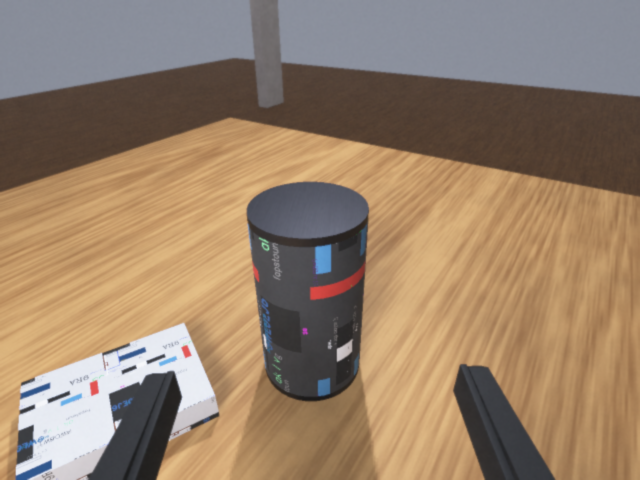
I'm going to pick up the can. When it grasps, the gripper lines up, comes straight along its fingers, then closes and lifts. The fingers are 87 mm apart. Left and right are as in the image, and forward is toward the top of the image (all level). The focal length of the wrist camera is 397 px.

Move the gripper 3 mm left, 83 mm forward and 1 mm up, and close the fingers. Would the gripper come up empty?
Yes.

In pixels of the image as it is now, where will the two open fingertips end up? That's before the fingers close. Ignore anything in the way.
[223, 239] and [400, 236]

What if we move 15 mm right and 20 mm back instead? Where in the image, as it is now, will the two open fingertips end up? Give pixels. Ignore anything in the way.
[212, 444] and [531, 436]

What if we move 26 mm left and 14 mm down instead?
[110, 410] and [372, 404]

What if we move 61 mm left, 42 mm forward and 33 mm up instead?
[28, 226] and [270, 222]

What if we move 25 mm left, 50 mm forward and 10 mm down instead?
[160, 302] and [360, 298]

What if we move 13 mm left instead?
[137, 384] and [414, 378]

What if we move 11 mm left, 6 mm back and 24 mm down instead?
[154, 446] and [414, 439]

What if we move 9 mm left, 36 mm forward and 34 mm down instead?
[199, 365] and [398, 361]
